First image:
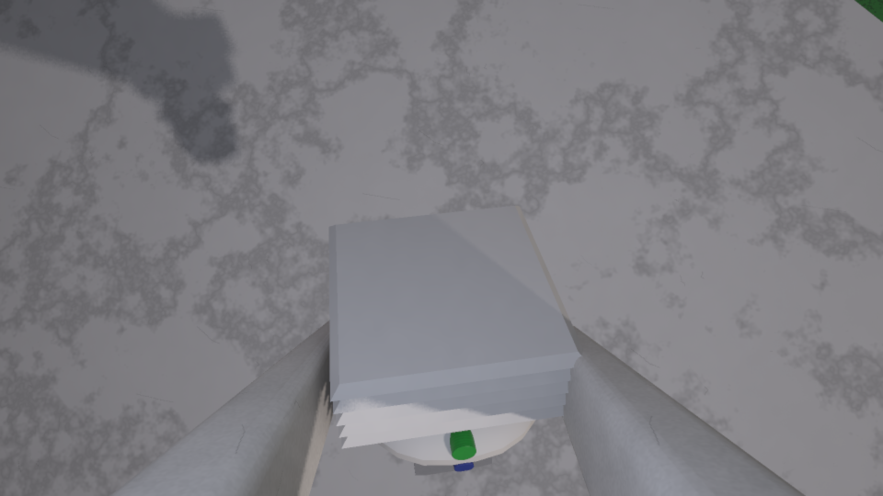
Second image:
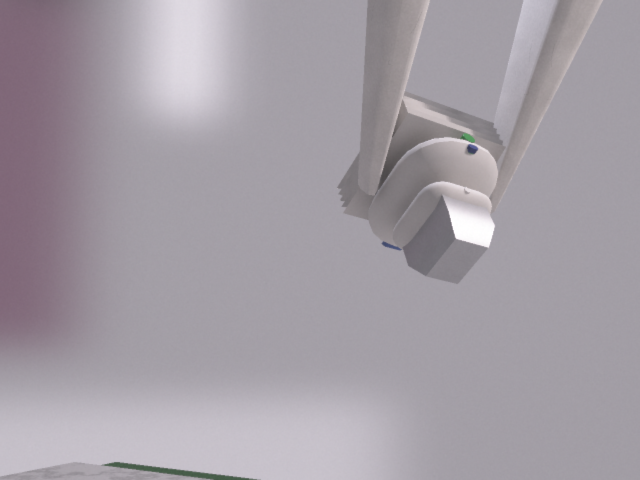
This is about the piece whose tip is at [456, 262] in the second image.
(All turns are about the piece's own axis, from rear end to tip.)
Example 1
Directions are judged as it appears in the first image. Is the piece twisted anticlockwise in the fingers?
Yes
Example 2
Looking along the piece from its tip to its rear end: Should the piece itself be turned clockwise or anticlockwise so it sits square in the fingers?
Anticlockwise
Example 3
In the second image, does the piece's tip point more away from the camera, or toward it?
Toward
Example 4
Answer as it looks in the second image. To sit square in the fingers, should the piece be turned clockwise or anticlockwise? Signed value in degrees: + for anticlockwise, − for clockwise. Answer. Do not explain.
8
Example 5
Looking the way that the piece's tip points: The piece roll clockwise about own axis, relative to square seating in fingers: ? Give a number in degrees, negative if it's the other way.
-8
